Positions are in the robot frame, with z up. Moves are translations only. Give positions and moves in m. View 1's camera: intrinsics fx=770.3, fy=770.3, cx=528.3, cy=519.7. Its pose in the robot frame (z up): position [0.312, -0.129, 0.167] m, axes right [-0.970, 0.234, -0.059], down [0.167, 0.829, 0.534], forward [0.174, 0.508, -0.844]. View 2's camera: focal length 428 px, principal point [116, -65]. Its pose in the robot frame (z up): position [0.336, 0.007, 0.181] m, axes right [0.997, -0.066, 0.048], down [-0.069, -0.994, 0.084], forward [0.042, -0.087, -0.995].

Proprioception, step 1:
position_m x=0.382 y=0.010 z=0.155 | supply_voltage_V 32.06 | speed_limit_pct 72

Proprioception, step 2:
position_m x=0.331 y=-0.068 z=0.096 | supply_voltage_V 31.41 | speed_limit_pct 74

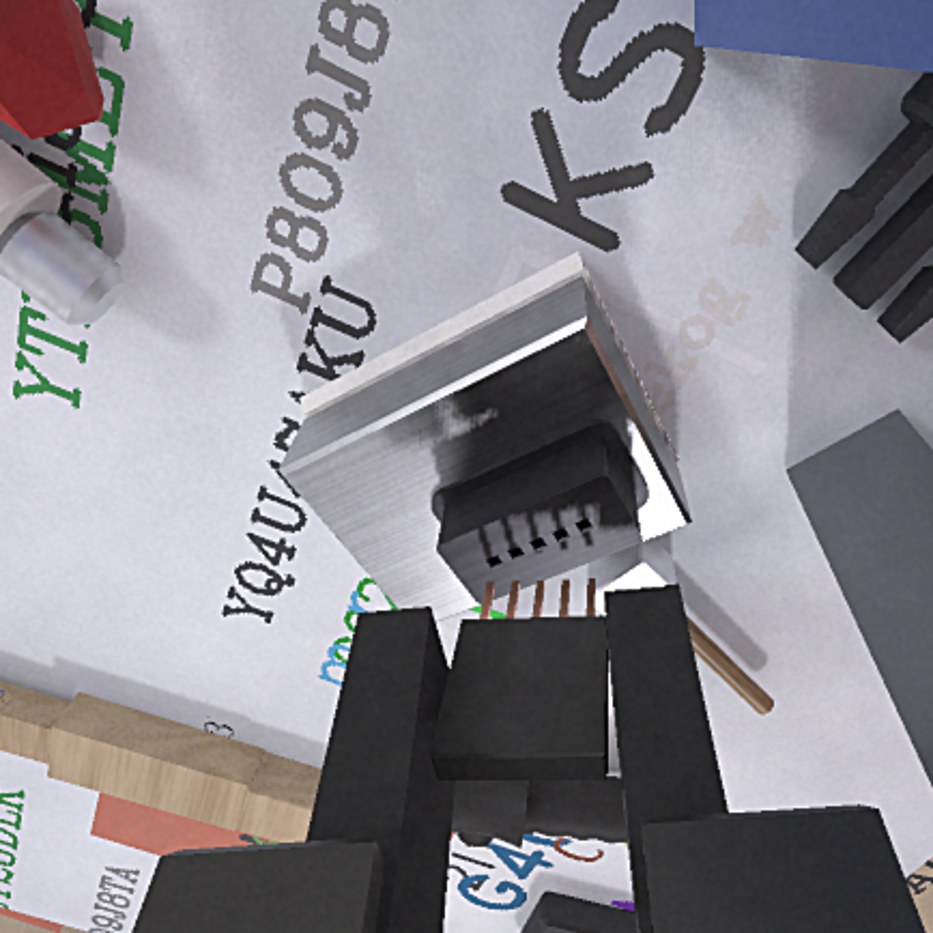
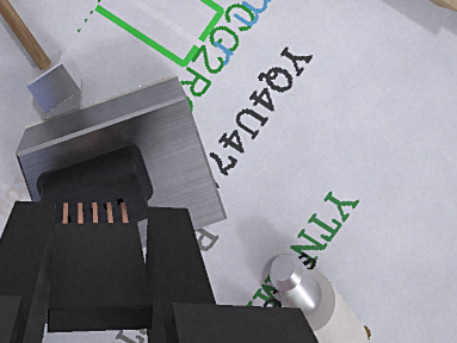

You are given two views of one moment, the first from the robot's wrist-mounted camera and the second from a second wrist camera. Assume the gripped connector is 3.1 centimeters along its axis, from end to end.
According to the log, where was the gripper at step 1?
x=0.382 y=0.010 z=0.155
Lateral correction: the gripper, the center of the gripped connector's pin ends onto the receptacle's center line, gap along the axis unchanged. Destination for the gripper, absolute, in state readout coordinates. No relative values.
x=0.330 y=-0.072 z=0.096
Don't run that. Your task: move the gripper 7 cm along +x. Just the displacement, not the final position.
x=0.070 y=0.000 z=0.000
